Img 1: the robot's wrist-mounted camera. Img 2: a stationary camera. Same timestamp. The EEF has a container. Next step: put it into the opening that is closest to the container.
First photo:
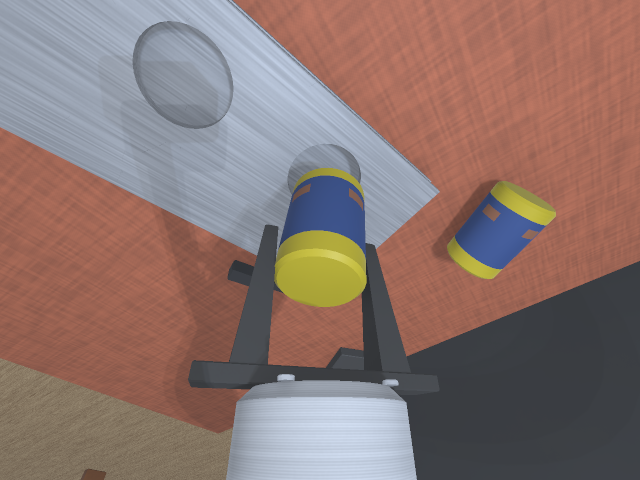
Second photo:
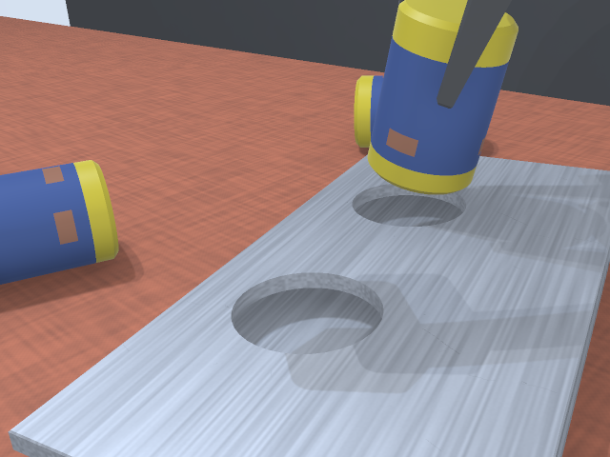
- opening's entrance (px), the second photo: (408, 203)
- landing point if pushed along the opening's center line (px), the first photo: (326, 186)
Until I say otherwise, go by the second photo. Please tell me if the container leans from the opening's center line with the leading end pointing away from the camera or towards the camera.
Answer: away
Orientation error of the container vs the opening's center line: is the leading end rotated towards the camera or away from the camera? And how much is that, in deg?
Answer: 6° away
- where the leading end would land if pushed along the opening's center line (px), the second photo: (417, 200)
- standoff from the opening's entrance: 12 mm
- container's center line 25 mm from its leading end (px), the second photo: (434, 107)
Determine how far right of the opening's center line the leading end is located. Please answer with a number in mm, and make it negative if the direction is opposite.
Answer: +3
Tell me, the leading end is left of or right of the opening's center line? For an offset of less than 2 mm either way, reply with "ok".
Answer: right
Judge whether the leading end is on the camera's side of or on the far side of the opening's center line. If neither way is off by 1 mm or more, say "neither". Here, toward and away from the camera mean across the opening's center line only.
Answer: far side
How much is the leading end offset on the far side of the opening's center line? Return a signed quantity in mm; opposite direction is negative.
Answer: +2
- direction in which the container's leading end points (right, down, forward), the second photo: [-0.13, 0.83, 0.54]
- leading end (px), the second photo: (418, 170)
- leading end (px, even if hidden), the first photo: (328, 196)
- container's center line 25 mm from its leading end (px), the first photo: (324, 228)
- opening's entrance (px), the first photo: (324, 180)
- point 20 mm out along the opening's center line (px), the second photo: (409, 152)
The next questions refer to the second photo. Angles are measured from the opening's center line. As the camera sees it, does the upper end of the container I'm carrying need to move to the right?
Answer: No
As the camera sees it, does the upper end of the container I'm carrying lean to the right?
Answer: Yes
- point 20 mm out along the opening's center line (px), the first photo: (328, 197)
